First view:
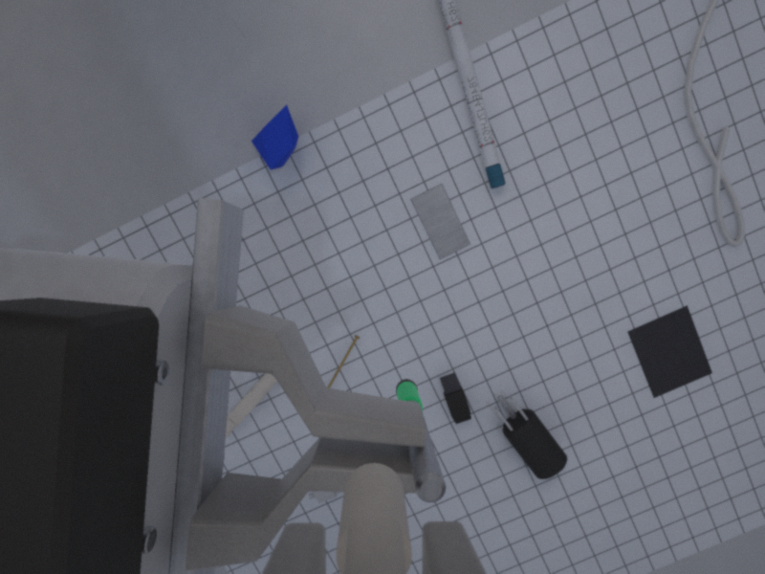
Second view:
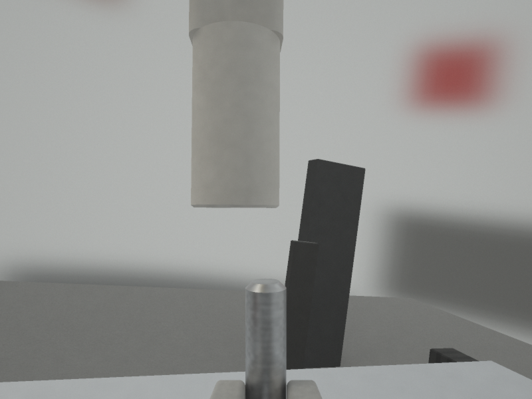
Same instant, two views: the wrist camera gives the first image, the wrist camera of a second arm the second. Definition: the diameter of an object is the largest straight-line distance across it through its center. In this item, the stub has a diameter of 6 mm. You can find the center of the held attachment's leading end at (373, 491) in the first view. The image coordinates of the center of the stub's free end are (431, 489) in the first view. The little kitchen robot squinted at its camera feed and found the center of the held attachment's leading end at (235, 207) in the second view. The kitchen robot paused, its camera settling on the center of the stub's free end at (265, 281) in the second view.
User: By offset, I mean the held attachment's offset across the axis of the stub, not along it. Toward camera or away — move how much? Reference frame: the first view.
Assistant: 5.8 mm away from the camera.

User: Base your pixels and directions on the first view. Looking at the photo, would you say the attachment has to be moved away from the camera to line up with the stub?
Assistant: Yes
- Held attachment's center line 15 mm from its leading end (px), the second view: (236, 79)
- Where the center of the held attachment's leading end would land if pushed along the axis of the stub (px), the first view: (374, 467)
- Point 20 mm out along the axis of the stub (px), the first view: (444, 546)
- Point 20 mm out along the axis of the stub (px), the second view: (265, 145)
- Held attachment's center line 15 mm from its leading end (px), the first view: (373, 538)
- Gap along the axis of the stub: 10.9 mm
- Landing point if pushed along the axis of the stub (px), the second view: (235, 302)
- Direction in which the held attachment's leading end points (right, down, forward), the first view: [-0.02, -0.04, 1.00]
